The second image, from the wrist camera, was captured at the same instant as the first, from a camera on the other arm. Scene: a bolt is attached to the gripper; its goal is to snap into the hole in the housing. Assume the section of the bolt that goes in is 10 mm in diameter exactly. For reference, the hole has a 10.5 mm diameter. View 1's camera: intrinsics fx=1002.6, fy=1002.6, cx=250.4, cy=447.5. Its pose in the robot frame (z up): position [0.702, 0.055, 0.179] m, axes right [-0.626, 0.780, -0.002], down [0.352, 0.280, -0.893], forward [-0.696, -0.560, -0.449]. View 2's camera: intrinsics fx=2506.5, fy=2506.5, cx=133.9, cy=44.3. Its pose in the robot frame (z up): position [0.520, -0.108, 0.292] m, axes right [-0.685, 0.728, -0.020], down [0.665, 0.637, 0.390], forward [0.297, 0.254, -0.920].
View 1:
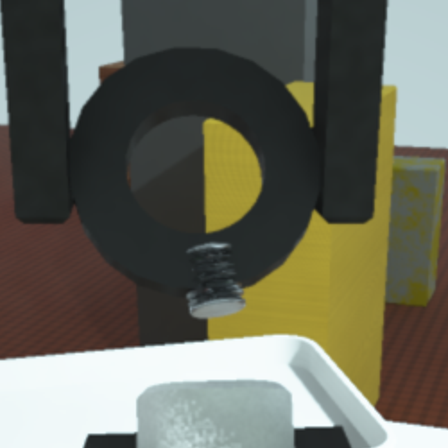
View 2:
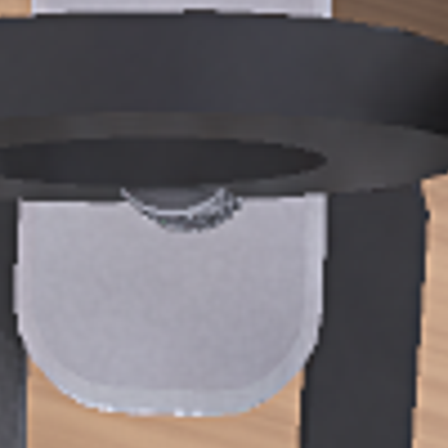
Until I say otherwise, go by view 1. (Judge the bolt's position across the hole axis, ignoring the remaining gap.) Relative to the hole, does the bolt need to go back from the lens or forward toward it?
Back from the lens, 1.8 mm.
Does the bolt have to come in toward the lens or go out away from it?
out
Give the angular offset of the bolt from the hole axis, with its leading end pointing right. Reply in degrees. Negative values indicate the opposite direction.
8
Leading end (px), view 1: (218,310)
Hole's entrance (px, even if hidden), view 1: (221,398)
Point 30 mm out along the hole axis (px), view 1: (215,227)
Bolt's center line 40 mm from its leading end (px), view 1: (180,88)
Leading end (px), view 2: (190,167)
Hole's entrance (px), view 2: (188,168)
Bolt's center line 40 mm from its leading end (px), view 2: (110,78)
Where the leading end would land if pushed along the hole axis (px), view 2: (187,191)
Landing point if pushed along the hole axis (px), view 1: (221,397)
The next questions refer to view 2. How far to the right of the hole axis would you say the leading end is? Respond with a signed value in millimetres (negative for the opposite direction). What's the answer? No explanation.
-0.1
